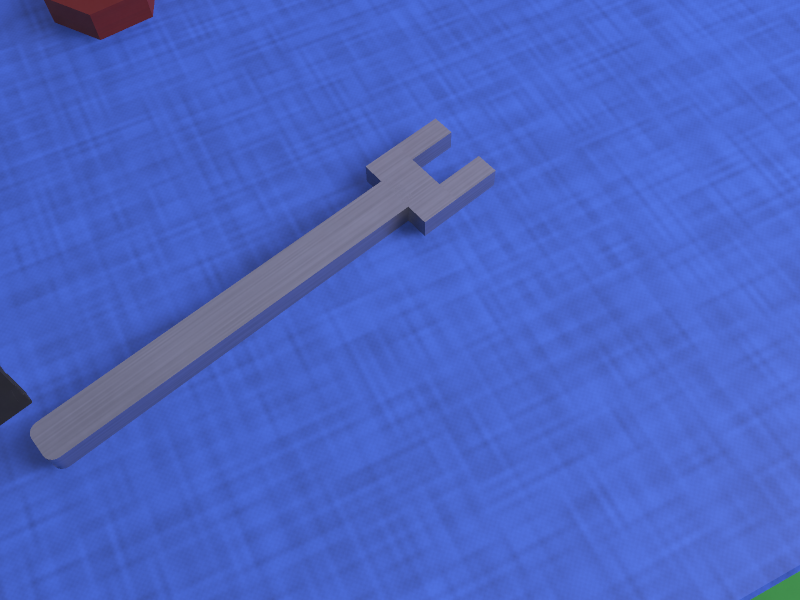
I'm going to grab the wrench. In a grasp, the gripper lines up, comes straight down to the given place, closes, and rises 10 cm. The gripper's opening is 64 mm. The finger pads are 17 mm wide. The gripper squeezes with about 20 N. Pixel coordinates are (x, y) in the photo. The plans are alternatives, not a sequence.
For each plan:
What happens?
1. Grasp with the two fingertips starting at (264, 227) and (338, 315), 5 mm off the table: It's held firmly, and lifts cleanly.
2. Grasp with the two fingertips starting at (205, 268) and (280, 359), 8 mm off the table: It's held firmly, and lifts cleanly.
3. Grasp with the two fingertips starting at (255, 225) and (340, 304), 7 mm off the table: It's held firmly, and lifts cleanly.
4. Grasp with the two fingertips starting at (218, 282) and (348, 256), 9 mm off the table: A finger hits the wrench on the way in.
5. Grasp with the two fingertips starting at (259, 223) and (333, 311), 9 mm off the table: It's held firmly, and lifts cleanly.
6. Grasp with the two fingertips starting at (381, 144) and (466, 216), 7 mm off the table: It swings in the fingers, since they grip too far from its center of mass.
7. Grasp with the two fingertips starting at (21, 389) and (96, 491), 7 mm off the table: It swings in the fingers, since they grip too far from its center of mass.
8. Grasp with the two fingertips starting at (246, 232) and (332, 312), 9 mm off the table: It's held firmly, and lifts cleanly.
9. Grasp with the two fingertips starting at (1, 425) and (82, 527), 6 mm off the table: It slips out as the fingers close.
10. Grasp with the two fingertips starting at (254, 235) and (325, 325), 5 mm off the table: It's held firmly, and lifts cleanly.
